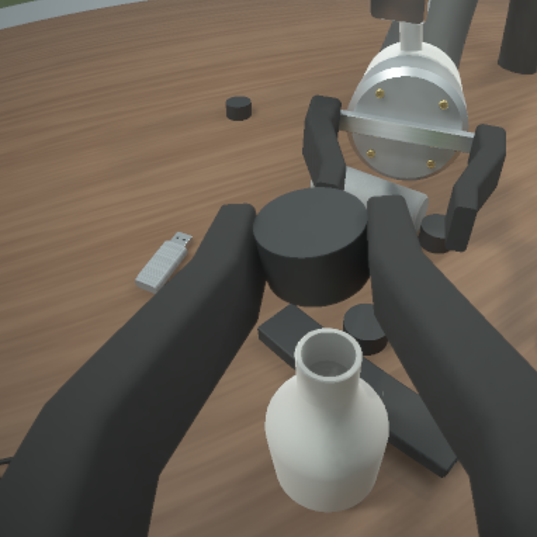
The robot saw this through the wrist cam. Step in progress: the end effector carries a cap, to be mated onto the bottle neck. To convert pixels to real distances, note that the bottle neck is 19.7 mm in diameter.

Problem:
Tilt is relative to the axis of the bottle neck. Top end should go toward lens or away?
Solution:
toward

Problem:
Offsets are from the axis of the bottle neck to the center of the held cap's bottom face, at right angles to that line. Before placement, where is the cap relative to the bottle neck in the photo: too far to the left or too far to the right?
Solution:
It's too far to the left.

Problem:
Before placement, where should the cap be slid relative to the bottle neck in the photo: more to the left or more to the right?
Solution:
It should be slid more to the right.

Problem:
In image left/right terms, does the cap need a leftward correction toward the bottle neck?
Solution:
No

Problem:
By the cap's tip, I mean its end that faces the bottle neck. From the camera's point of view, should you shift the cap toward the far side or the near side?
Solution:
The near side

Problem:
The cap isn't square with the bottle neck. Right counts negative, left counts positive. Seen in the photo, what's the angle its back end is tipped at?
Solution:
9°
